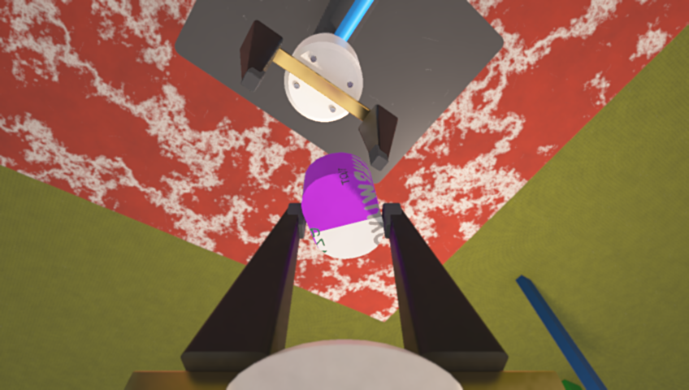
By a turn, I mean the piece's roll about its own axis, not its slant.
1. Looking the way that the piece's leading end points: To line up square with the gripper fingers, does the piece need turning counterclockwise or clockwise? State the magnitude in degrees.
15.1° clockwise
